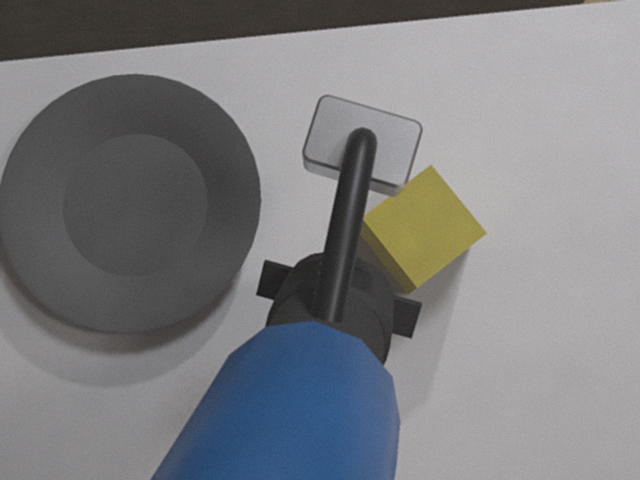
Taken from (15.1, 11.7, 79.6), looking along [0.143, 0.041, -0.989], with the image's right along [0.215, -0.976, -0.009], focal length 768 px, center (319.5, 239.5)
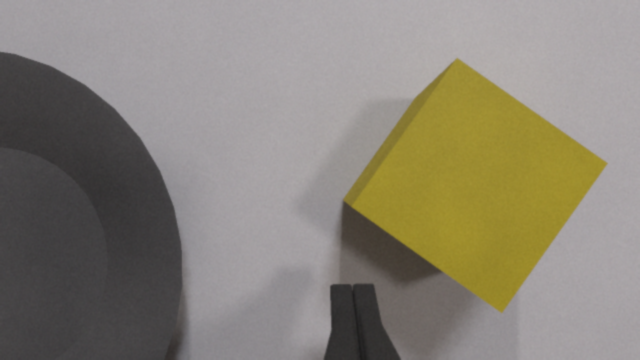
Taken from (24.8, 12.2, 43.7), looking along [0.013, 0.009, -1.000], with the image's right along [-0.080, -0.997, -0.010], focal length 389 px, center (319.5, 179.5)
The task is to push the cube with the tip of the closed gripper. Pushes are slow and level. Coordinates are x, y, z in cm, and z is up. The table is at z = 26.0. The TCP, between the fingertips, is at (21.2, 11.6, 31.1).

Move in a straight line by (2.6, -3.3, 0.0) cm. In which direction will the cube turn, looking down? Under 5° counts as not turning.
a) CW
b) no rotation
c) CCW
b

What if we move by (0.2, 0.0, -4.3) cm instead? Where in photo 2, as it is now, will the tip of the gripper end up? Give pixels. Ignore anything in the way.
(344, 261)

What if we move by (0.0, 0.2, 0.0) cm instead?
(345, 294)

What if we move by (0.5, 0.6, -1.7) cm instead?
(331, 268)

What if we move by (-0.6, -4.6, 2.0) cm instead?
(530, 323)
